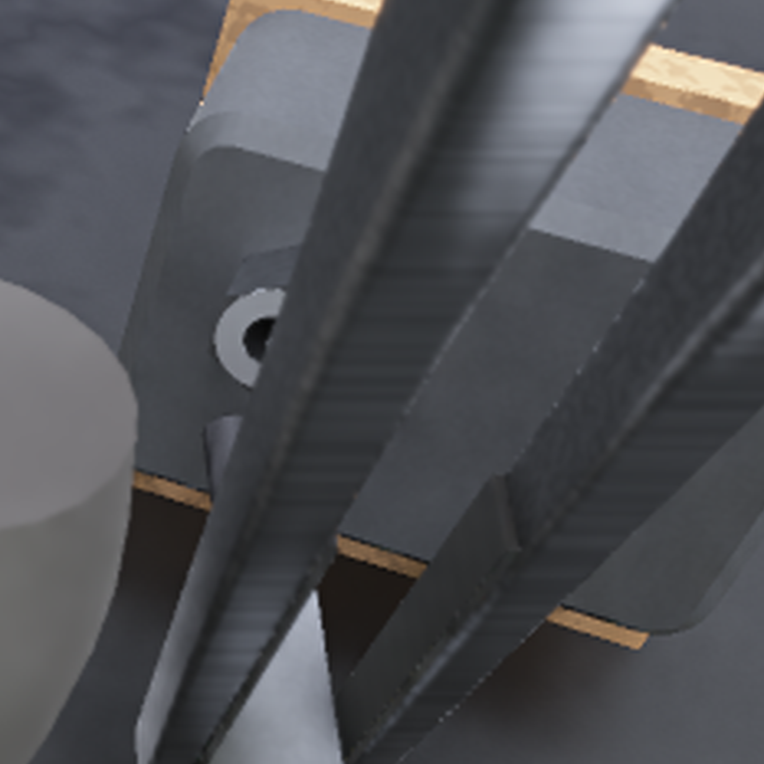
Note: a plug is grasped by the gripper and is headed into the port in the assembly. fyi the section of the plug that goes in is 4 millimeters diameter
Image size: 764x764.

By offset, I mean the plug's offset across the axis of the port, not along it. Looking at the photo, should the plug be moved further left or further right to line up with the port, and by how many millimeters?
Further right, 0.6 mm

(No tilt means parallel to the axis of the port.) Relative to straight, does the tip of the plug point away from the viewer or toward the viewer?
toward

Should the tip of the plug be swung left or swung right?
It should be swung right.

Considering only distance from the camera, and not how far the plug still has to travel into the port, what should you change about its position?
Move it closer to the camera

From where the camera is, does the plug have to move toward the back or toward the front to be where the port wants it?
front

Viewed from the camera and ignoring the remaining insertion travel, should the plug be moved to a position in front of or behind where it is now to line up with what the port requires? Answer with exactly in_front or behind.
in_front
